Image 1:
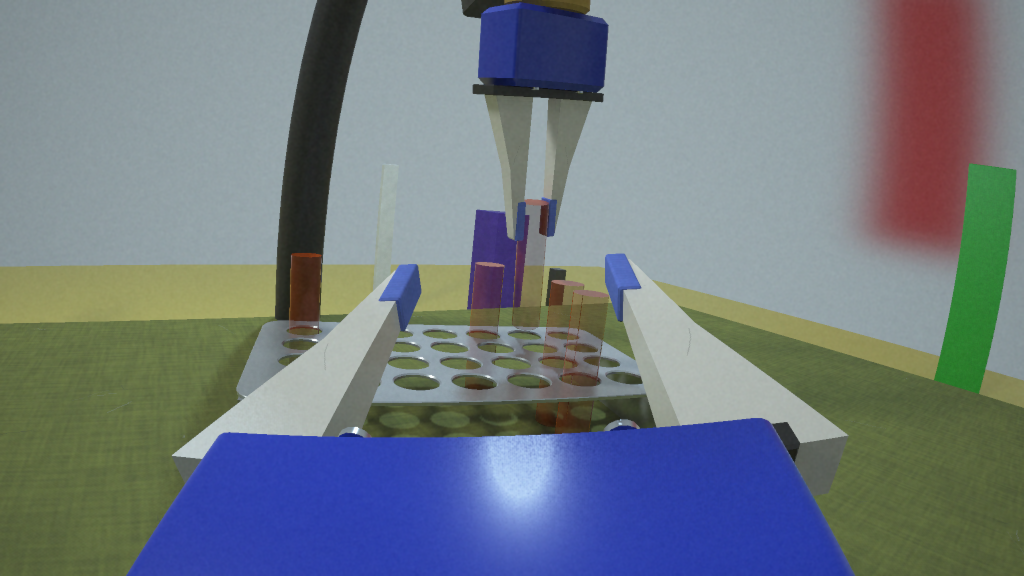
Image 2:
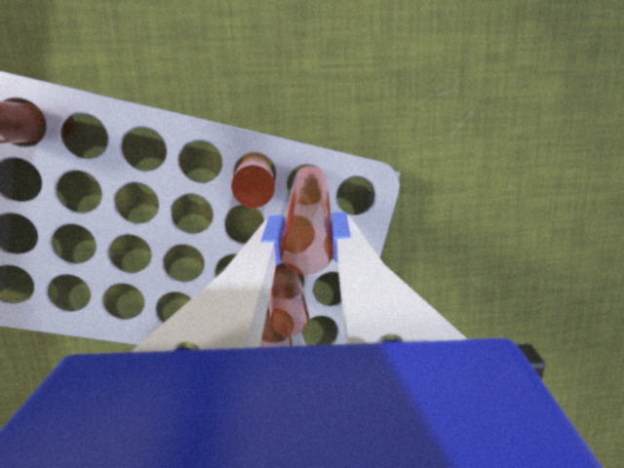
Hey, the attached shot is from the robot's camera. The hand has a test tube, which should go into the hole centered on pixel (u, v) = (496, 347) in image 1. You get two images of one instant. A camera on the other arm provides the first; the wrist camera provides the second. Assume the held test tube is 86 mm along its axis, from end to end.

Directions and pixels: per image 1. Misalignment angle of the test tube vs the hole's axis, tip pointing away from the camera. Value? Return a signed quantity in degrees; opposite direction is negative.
+11

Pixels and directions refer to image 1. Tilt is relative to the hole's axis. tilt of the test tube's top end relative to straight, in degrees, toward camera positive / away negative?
+11°

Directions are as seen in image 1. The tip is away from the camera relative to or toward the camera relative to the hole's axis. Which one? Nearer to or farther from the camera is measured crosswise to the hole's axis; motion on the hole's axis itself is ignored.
away

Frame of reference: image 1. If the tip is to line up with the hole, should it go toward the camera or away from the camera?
toward

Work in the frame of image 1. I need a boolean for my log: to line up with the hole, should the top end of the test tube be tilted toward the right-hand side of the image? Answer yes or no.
yes

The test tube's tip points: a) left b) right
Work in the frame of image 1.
b

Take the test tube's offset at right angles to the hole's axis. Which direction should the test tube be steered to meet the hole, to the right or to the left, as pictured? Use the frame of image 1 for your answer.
It should be steered to the left.

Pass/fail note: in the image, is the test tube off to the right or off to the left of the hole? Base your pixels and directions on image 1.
Off to the right
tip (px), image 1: [525, 325]
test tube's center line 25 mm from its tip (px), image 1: [527, 291]
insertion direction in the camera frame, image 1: [-0.10, 0.98, 0.17]
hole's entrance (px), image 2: [244, 225]
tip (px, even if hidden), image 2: [310, 182]
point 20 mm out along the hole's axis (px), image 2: [243, 234]
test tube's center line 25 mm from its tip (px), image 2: [309, 196]
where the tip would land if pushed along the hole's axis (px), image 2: [309, 181]
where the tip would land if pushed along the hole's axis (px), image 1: [524, 333]
